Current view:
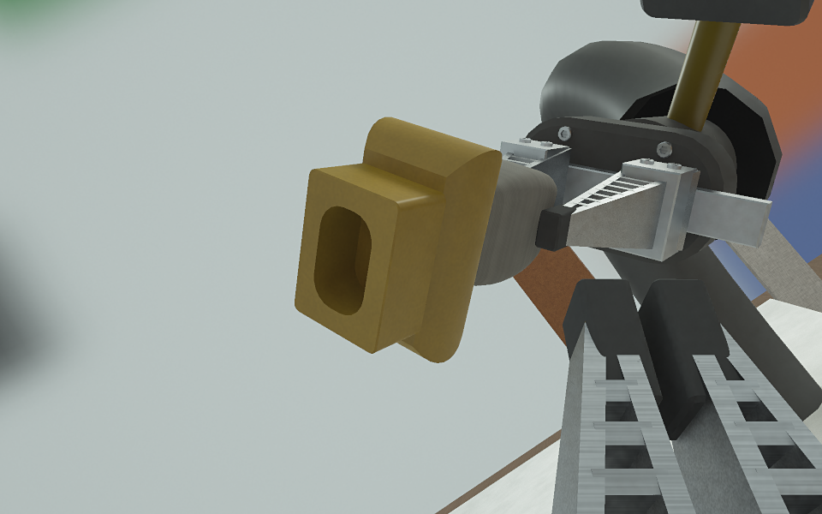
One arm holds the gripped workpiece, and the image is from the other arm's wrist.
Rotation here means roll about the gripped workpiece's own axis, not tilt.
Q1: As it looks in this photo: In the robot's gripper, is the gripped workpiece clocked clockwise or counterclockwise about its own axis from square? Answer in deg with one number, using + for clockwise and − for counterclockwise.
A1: 6

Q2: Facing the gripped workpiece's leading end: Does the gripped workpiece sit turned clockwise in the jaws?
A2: Yes

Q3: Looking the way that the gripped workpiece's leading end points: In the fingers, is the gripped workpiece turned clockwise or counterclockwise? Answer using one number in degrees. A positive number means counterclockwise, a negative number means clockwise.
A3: 6

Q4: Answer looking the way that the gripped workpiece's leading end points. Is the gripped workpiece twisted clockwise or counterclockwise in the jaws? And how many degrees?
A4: Counterclockwise, 6 deg
